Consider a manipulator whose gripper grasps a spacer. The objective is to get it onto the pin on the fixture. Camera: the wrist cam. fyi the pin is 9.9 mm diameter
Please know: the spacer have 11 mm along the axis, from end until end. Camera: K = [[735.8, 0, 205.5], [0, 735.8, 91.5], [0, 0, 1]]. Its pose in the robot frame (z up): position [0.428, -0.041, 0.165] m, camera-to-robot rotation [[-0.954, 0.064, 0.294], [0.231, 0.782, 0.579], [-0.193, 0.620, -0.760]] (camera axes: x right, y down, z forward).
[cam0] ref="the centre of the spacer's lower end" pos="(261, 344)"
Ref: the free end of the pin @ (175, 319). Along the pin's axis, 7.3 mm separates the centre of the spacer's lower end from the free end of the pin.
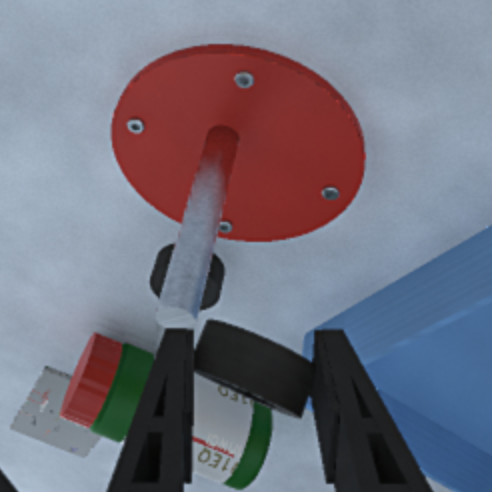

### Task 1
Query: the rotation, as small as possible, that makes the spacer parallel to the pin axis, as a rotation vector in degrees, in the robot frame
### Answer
[20, -19, 0]
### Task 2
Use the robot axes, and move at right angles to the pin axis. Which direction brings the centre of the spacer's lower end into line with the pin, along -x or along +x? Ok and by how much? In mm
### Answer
+x, 22.1 mm
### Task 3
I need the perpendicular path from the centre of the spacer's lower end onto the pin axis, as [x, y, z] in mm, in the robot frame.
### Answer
[22.1, 2.5, 0.0]
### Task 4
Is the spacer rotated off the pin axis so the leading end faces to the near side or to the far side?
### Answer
near side
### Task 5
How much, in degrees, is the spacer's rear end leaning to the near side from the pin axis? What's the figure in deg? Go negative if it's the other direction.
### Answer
-26
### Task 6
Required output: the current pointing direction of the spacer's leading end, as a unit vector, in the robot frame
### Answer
[-0.32, -0.34, -0.88]
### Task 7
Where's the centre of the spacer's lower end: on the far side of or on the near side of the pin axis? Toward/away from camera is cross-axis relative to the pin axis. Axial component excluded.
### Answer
near side
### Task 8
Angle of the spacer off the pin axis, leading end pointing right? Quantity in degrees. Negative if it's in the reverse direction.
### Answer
+10
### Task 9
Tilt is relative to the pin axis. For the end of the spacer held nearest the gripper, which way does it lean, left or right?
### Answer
left
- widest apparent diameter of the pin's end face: 42 px
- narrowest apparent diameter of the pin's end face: 23 px
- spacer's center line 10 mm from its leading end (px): (244, 390)
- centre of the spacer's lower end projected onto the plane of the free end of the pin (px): (266, 315)
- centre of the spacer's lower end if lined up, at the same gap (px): (168, 346)
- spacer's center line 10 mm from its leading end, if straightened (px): (255, 387)
